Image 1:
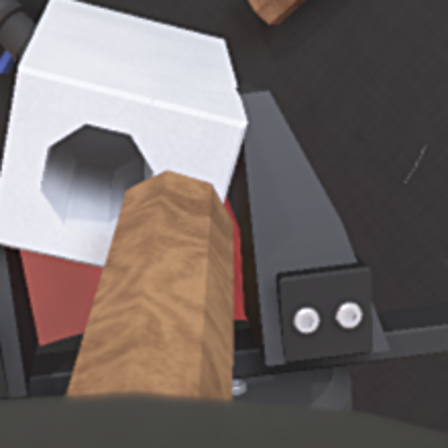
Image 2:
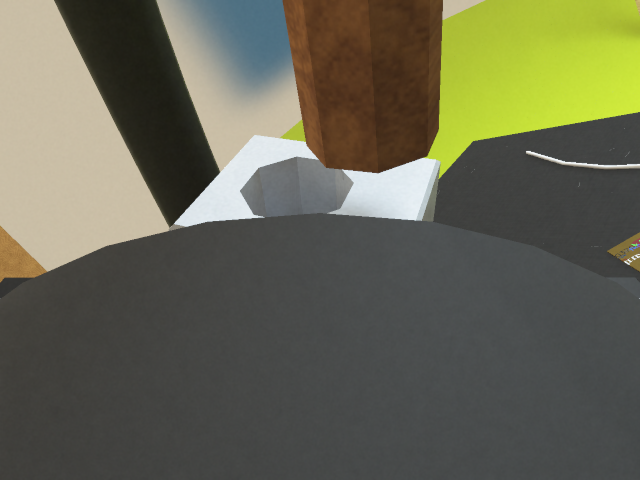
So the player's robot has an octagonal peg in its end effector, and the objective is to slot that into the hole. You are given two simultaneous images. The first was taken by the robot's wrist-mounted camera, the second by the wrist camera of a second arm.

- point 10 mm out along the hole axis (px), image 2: (291, 136)
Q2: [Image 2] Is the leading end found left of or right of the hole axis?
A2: right
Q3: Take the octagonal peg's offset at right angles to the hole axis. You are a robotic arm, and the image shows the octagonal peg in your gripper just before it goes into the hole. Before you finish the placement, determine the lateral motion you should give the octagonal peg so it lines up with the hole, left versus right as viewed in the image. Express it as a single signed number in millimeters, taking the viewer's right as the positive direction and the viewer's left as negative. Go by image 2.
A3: -12.5 mm
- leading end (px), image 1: (173, 228)
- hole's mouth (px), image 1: (96, 181)
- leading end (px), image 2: (371, 138)
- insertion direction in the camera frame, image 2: [0.06, 0.75, 0.66]
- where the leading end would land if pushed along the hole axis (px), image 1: (172, 202)
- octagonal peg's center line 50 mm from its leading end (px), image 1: (150, 377)
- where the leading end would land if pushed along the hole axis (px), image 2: (370, 201)
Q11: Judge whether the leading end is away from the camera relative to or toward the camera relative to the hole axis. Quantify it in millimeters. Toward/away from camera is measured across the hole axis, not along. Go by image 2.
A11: toward, 5.4 mm
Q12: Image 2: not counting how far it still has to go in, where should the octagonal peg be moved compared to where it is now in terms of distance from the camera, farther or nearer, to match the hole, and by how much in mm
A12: farther, 5.4 mm
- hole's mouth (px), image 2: (296, 186)
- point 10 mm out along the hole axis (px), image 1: (93, 201)
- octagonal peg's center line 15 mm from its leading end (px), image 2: (365, 34)
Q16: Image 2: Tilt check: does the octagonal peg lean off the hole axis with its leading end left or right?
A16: right
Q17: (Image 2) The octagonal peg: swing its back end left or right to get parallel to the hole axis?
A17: right
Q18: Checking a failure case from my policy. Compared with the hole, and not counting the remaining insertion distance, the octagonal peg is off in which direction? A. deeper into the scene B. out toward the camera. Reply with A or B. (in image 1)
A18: A
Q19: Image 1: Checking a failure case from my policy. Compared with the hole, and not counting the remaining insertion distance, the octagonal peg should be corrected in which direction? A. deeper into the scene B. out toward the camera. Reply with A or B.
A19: B
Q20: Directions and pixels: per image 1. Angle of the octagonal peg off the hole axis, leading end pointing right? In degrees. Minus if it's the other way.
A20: 4
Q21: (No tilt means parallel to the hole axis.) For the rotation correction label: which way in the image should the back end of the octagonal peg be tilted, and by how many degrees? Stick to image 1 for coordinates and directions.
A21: Right, 4°
